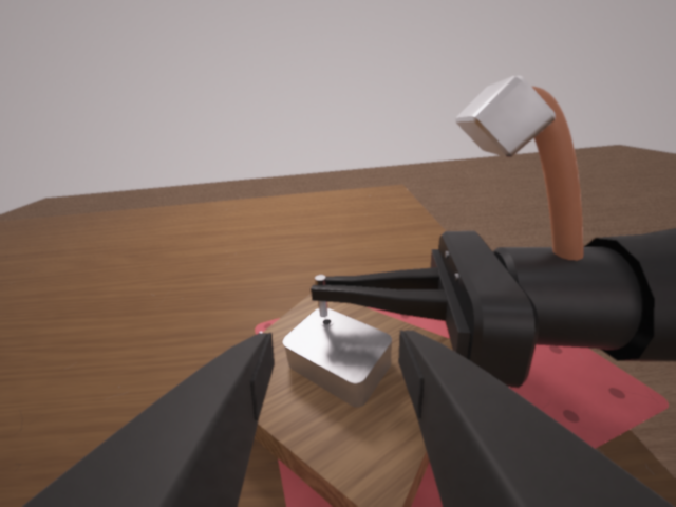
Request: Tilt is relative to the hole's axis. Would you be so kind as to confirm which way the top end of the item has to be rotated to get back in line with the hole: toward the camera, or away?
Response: Toward

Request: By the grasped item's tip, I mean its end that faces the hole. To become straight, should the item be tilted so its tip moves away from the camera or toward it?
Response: It should be tilted so its tip moves away from the camera.

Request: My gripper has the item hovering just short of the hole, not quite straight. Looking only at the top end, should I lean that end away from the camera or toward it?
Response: Toward the camera.

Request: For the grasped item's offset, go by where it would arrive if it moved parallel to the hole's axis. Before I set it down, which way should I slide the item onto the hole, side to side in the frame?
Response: Right

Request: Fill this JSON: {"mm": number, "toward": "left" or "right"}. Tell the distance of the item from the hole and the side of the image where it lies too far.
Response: {"mm": 1.7, "toward": "left"}
